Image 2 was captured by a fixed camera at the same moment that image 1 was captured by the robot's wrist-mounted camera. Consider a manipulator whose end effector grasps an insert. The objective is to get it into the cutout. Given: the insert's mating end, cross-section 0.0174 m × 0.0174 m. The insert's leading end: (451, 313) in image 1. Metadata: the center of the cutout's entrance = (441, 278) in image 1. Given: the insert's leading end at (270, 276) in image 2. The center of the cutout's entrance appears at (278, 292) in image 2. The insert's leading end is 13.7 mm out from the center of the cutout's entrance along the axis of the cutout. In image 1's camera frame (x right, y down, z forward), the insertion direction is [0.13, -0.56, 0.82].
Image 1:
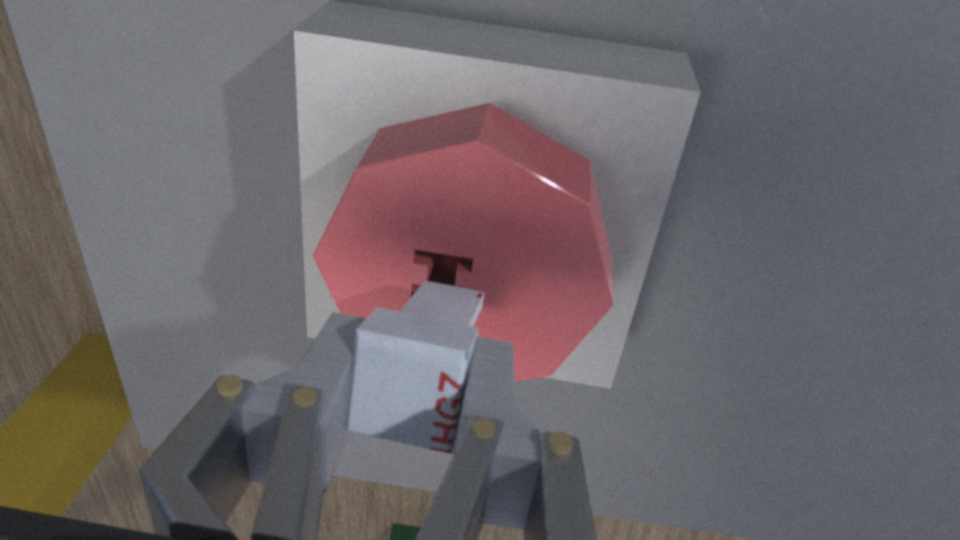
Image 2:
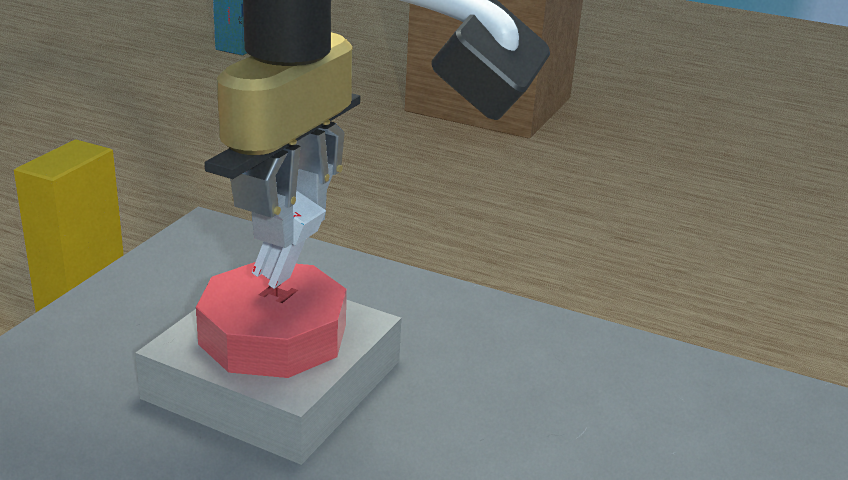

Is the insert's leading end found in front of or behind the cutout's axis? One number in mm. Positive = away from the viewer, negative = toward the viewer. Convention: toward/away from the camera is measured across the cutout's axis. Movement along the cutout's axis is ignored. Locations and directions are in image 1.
+1.1
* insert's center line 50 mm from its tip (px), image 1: (409, 383)
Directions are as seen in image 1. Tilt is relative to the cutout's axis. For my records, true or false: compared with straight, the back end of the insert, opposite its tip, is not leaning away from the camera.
True
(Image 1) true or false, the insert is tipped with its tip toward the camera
false
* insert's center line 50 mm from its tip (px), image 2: (295, 212)
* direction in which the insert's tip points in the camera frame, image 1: [0.15, -0.25, 0.96]
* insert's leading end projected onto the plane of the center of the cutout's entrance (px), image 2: (270, 295)
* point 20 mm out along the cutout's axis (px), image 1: (429, 319)
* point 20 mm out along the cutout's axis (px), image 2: (277, 264)
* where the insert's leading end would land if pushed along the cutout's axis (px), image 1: (458, 286)
